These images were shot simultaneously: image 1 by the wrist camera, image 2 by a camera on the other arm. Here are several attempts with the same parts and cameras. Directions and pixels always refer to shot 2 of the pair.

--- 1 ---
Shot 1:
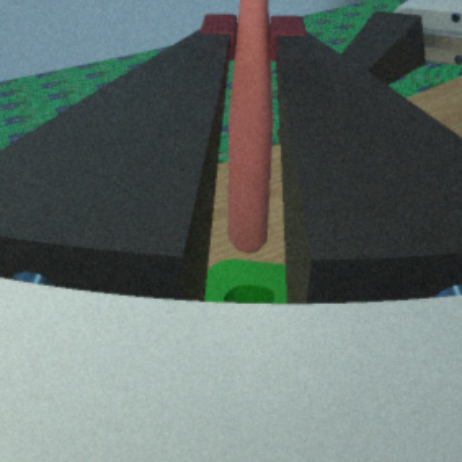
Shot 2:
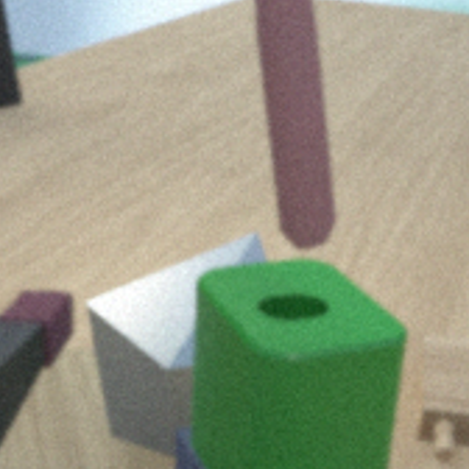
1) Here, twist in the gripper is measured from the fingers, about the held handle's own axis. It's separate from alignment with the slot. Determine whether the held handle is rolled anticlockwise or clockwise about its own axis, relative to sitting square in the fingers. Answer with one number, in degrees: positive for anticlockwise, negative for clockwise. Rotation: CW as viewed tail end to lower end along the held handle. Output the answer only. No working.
-15.7

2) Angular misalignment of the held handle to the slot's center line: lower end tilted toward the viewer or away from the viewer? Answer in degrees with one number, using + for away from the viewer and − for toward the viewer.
2.0

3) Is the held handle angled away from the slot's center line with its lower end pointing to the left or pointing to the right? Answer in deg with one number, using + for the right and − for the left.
10.2

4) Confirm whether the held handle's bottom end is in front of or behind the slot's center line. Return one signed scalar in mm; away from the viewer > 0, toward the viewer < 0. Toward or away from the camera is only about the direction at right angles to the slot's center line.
-4.0

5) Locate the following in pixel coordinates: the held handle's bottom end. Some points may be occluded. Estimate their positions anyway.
[310, 243]

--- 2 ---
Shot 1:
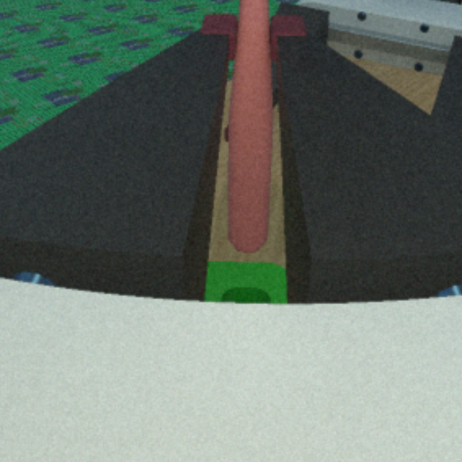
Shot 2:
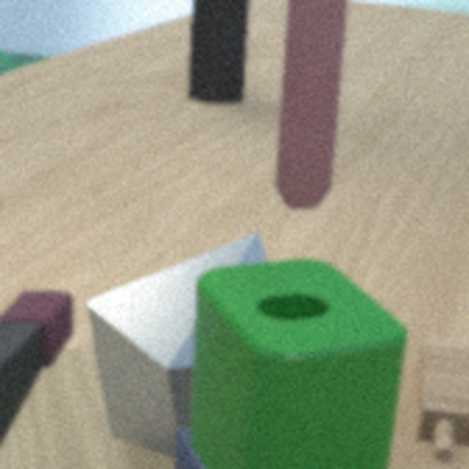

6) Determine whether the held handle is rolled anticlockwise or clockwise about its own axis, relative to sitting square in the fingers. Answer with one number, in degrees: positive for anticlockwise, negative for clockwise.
0.0

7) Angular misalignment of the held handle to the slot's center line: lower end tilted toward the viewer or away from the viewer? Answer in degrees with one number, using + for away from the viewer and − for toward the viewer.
0.0

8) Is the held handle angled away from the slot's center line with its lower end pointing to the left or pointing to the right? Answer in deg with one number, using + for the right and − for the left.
0.0

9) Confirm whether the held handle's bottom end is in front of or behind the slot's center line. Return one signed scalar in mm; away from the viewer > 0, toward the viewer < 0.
0.0

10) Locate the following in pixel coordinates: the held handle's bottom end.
[301, 205]
